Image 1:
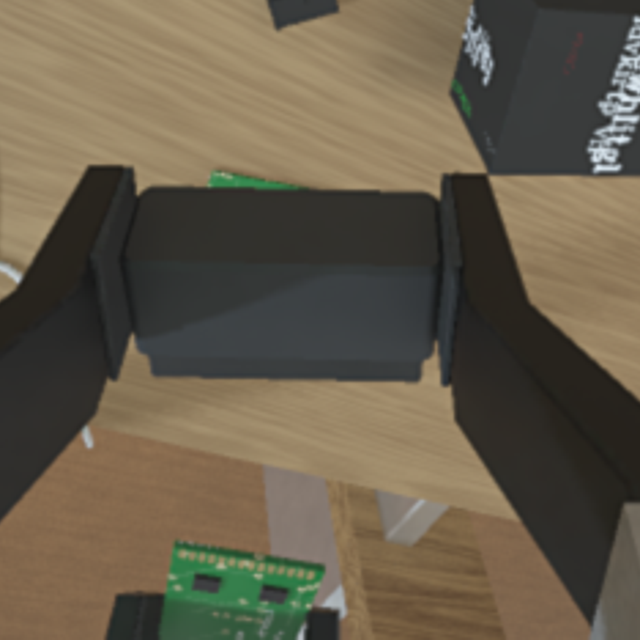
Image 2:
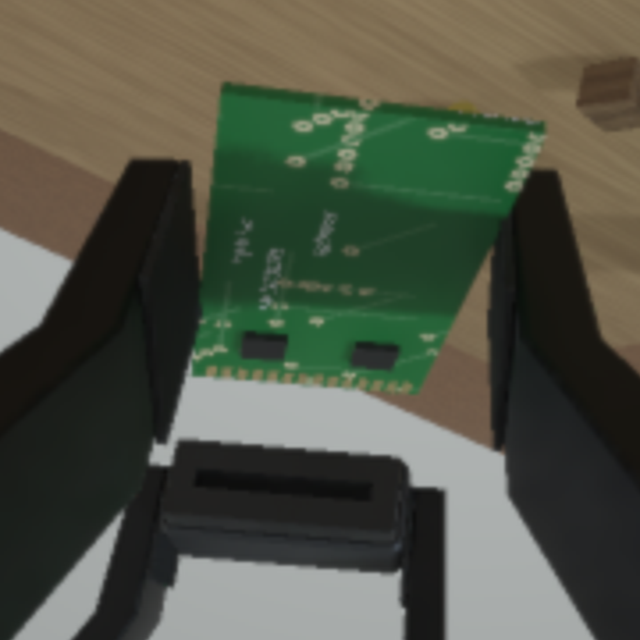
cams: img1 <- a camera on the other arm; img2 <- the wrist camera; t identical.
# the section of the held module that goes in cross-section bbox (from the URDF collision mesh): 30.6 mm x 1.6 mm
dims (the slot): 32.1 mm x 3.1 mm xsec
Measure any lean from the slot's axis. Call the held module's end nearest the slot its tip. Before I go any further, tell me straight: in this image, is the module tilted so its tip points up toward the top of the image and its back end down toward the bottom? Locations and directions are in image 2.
No

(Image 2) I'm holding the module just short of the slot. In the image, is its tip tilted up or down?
Down

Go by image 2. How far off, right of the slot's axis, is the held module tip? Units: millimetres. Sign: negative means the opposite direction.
+9

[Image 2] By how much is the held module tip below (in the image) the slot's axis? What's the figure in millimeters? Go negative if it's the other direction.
+3

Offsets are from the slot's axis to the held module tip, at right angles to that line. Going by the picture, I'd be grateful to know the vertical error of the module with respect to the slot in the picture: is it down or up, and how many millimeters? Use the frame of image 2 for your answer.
Down, 3 mm

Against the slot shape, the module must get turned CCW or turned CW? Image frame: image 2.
CW

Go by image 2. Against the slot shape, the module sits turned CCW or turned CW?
CCW

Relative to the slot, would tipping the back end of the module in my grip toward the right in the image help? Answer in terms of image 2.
No
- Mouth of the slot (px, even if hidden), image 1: x=289, y=344
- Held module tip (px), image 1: x=250, y=556
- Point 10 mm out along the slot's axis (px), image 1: x=290, y=382
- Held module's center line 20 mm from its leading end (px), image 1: x=238, y=594
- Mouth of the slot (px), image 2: x=283, y=484
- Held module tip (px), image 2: x=306, y=379
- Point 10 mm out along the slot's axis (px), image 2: x=278, y=469
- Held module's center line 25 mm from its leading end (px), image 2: x=330, y=300
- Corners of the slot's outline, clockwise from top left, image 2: x=196, y=468, x=372, y=482, x=370, y=501, x=193, y=486
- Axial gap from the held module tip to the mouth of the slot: 65 mm
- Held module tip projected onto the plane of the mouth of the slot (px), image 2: x=331, y=500
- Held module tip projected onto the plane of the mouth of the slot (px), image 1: x=231, y=354

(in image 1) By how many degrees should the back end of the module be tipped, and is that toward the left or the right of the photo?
9°, toward the right.

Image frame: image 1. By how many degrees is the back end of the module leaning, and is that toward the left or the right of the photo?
9°, toward the left.
